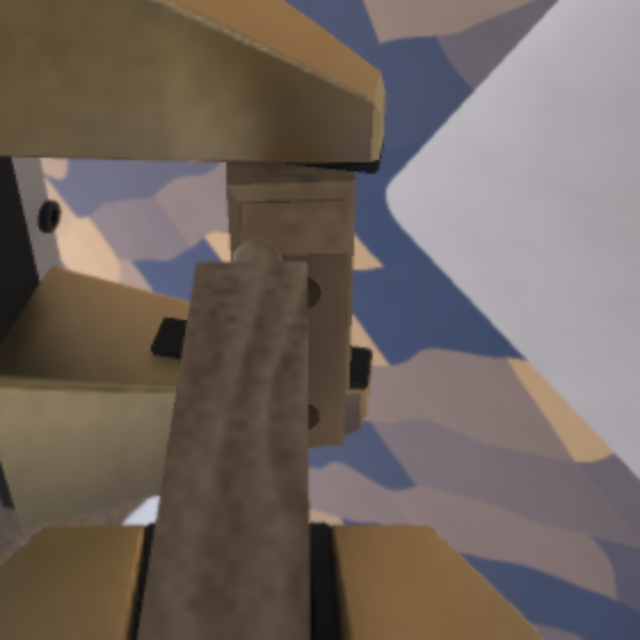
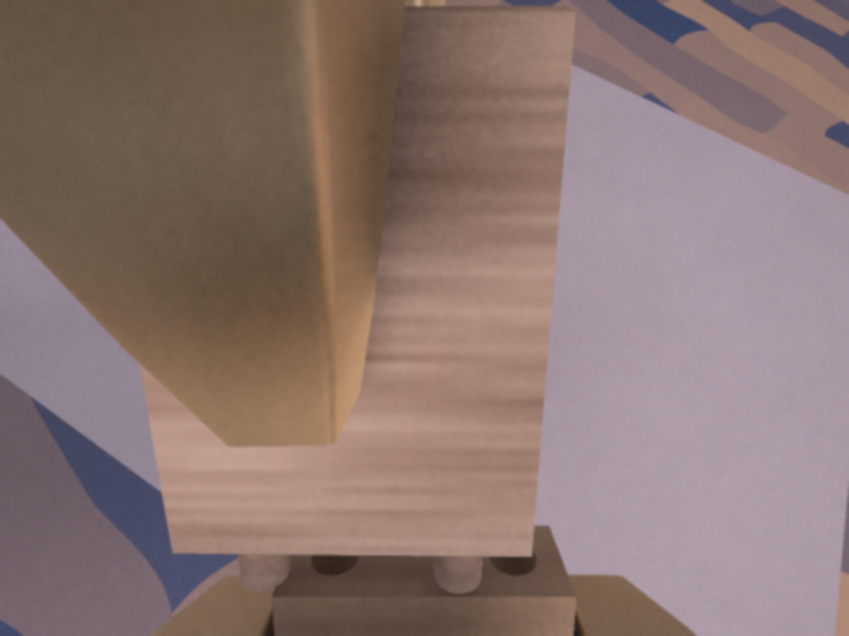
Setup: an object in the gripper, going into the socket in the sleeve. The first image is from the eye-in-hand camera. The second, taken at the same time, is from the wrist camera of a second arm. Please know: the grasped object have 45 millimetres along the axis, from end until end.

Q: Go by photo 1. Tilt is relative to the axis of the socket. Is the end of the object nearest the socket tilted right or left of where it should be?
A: right
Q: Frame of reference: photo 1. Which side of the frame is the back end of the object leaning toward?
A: Left
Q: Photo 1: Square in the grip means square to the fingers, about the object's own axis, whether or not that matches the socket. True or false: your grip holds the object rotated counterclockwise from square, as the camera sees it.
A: True
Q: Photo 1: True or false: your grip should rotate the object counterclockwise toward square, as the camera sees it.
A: False
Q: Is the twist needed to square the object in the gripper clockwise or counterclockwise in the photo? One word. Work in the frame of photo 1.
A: clockwise
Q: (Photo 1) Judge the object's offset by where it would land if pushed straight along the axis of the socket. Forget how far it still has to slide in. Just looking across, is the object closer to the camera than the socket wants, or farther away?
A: closer
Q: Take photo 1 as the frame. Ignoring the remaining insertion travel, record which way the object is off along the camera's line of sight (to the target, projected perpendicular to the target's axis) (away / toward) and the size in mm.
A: Toward, 5.6 mm
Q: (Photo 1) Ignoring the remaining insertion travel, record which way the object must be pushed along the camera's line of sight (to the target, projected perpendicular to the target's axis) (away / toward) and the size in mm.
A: Away, 5.6 mm
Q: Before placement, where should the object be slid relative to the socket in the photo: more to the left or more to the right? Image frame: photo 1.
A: It should be slid more to the right.
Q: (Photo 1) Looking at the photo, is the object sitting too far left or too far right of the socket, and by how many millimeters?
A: Too far left, 3.4 mm
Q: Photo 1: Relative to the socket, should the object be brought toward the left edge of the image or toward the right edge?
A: It should be brought toward the right edge.
